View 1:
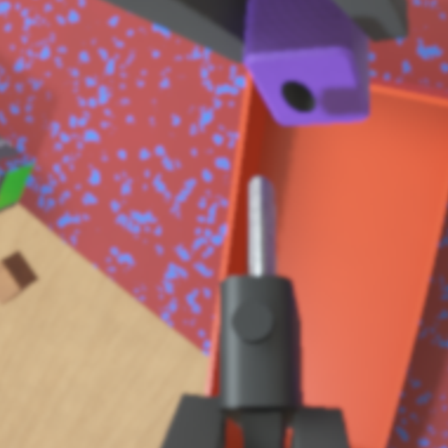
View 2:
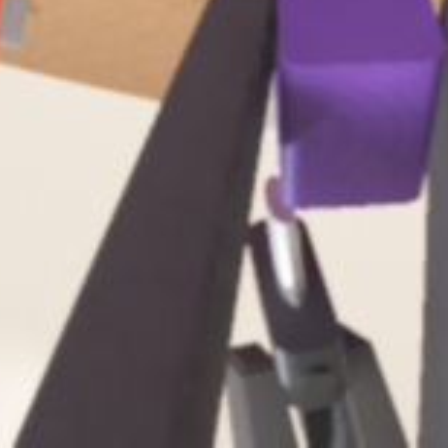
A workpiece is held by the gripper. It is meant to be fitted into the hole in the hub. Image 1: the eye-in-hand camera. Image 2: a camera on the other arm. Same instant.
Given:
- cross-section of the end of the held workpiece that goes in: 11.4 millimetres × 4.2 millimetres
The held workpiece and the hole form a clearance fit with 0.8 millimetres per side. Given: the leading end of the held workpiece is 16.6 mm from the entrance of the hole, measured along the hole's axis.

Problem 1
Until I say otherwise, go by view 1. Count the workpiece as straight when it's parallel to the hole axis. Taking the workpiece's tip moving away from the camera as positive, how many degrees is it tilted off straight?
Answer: 6°
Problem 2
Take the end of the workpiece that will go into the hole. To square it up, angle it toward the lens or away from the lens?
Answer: Toward the lens
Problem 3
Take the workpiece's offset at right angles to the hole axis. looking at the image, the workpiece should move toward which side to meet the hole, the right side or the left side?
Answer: the right side
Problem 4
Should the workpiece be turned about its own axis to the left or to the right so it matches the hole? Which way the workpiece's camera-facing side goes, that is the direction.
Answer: Left
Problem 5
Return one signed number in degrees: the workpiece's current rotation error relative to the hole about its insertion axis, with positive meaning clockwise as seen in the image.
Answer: 9
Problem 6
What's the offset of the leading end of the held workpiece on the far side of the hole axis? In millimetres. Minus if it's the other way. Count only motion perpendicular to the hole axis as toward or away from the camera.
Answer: 3.0
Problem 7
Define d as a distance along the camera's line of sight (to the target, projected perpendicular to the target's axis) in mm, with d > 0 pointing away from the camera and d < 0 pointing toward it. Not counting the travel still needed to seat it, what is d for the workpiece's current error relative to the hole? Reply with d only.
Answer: 3.0
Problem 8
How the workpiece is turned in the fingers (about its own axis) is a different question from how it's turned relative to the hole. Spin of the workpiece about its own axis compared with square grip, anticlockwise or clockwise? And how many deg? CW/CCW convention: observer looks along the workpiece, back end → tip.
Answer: Anticlockwise, 7°
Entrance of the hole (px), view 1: [298, 97]
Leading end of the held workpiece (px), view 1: [262, 190]
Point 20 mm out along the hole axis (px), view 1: [294, 205]
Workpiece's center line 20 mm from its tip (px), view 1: [264, 303]
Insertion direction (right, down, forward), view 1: [0.06, -0.95, 0.32]
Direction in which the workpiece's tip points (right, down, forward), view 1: [0.00, -0.91, 0.41]
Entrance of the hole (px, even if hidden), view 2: [324, 131]
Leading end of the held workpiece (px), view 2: [278, 199]
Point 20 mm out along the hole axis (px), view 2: [319, 218]
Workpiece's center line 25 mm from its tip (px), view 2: [293, 296]
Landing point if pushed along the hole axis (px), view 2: [278, 124]
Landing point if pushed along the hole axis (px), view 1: [267, 103]
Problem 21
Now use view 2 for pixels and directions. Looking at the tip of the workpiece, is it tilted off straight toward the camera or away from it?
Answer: Away
